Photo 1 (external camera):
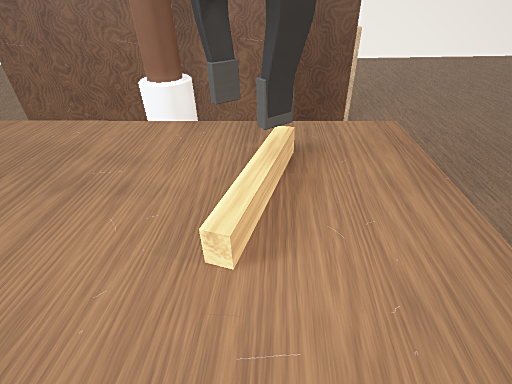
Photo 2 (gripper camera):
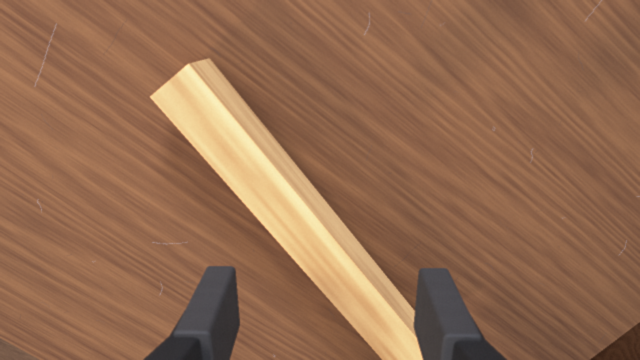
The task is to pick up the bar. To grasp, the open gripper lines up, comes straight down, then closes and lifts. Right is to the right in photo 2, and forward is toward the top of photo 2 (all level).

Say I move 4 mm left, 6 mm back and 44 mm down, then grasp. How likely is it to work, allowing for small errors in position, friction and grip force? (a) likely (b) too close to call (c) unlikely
b

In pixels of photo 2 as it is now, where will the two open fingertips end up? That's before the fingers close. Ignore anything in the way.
(251, 242) and (384, 244)

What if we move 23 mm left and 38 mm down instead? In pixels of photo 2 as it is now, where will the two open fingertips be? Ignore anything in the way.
(198, 237) and (336, 238)
